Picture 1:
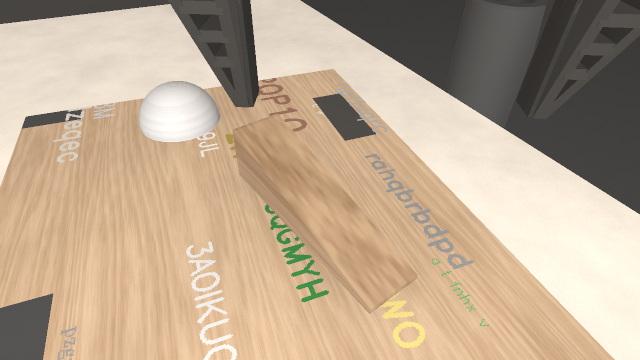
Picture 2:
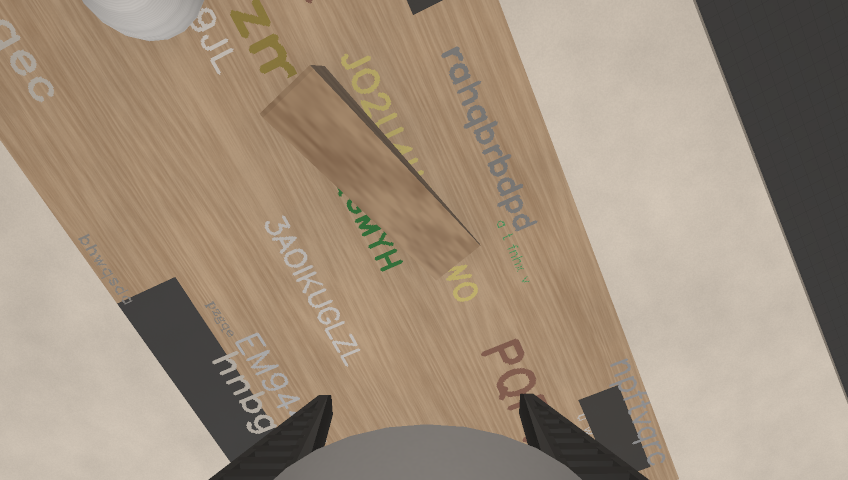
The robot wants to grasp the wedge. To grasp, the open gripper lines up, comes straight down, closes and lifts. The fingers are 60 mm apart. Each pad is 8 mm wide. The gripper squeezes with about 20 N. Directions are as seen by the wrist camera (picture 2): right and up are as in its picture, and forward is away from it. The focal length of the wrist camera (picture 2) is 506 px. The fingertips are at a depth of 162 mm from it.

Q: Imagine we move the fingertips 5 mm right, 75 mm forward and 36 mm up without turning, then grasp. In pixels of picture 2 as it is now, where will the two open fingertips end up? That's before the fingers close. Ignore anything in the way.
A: (373, 276) and (500, 275)

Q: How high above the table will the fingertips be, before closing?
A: 13 mm

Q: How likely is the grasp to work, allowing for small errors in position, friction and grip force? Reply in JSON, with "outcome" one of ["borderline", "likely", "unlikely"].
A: {"outcome": "unlikely"}
